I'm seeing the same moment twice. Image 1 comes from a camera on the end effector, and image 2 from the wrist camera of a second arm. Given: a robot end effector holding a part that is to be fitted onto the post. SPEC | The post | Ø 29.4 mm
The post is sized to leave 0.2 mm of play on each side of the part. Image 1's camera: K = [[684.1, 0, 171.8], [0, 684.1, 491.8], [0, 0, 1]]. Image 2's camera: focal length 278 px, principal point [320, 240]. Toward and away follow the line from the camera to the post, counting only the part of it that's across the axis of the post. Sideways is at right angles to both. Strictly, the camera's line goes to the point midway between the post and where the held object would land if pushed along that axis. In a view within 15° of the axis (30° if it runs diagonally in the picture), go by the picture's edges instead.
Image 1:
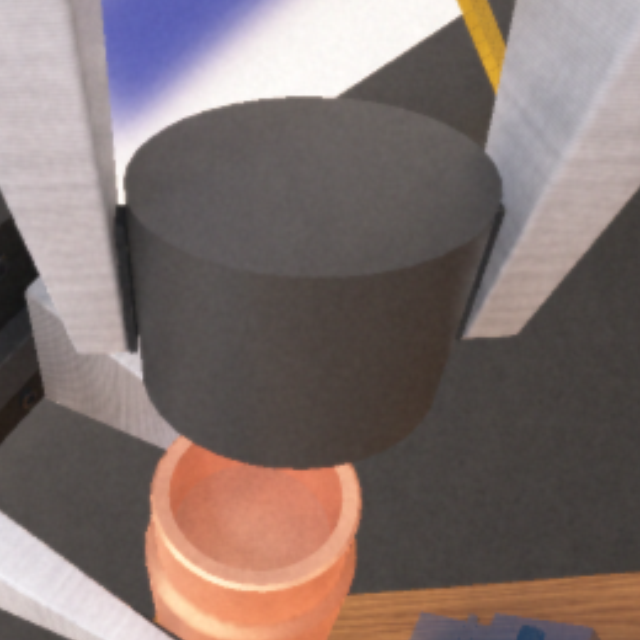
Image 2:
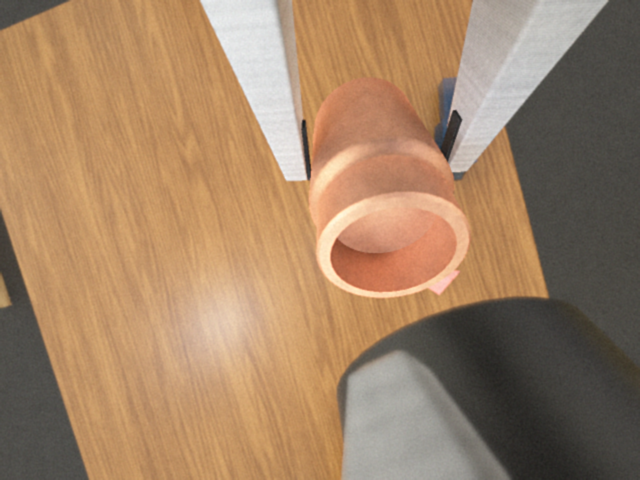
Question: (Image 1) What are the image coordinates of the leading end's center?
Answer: [286, 362]
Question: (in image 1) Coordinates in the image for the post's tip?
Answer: [255, 491]
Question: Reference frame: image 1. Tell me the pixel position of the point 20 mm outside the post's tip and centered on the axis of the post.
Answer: [264, 403]
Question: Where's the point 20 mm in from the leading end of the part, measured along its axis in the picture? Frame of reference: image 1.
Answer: [304, 193]
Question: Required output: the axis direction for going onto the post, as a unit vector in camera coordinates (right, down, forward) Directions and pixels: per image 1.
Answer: [0.05, 0.50, 0.86]
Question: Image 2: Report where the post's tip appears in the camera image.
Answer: [391, 256]
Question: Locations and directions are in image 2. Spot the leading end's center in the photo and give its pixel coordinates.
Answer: [454, 373]
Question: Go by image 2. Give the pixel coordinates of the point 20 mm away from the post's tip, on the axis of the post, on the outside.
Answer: [415, 359]
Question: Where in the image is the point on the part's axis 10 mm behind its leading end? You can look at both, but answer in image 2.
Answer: [499, 464]
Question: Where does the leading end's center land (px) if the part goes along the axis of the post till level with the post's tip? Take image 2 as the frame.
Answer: [417, 255]
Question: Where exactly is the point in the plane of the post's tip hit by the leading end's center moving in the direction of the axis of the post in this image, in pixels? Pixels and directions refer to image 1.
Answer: [272, 465]
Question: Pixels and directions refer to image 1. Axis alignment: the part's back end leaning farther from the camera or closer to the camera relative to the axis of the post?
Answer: farther
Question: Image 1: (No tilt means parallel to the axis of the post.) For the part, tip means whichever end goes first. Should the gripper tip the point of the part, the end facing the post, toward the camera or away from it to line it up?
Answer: Away from it
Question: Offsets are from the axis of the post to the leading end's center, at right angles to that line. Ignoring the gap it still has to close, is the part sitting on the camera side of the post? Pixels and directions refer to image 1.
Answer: No
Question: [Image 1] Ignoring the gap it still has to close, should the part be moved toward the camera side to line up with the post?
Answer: Yes
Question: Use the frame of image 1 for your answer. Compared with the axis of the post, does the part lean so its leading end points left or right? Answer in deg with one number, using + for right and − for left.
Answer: 1
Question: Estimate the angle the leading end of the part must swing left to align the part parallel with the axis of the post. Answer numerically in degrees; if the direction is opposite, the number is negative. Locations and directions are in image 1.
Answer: 1
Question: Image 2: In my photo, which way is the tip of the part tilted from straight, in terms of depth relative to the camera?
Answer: Away from the camera
